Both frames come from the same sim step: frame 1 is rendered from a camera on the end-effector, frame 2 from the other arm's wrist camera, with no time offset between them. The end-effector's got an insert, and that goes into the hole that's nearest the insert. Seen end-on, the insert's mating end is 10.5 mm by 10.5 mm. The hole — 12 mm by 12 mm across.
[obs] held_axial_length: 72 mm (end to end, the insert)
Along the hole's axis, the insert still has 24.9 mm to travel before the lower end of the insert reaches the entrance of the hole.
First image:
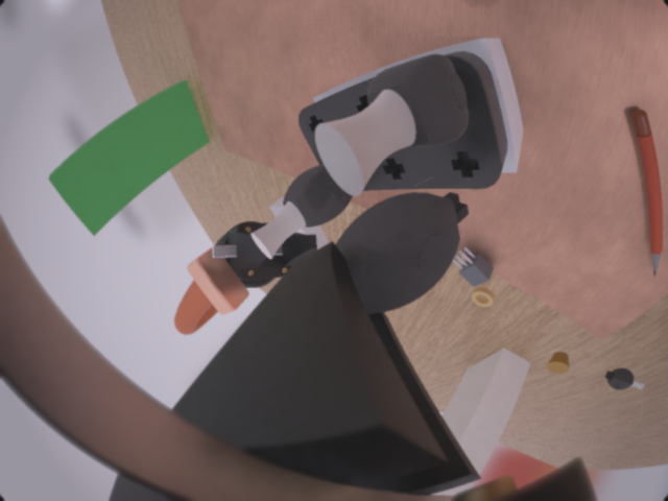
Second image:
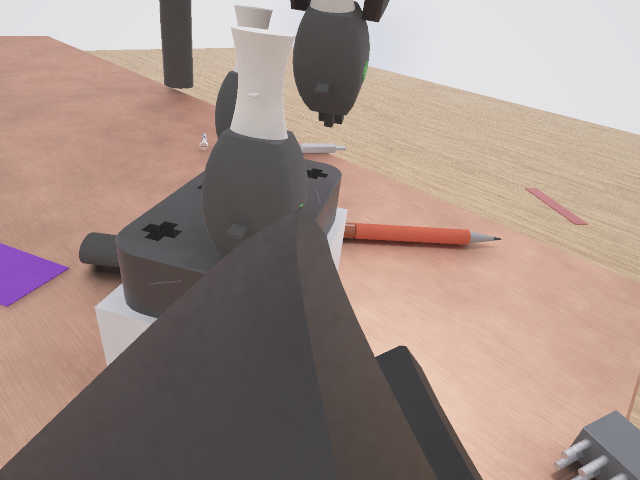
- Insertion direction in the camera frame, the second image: [-0.11, 0.85, 0.52]
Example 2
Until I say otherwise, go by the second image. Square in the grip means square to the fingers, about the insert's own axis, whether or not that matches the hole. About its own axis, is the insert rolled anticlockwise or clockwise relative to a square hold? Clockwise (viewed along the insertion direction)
Clockwise
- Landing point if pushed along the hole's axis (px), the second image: [324, 172]
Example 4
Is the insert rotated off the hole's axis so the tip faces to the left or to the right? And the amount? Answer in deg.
6° right
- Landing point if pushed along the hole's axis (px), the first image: [473, 173]
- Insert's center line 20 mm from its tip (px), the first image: [417, 236]
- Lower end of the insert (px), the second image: [331, 120]
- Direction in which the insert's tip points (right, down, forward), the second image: [0.01, 0.63, 0.78]
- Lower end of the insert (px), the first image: [457, 205]
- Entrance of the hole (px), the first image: [465, 164]
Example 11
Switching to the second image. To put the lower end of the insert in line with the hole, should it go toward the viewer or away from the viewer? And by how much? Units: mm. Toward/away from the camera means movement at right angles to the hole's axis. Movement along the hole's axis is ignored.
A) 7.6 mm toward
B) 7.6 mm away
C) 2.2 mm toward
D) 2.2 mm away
C
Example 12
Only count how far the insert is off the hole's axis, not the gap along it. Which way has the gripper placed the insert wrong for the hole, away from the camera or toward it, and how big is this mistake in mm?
Away from the camera, 2.2 mm.
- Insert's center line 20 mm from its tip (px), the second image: [331, 78]
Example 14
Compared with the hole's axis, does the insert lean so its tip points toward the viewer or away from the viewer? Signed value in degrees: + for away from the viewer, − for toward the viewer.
20
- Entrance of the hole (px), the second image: [314, 173]
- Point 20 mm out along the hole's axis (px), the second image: [319, 131]
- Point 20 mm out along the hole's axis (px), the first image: [451, 188]
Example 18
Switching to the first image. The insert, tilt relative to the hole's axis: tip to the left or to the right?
Right
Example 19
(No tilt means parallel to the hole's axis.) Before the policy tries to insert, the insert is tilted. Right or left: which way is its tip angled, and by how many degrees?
Right, 18 degrees
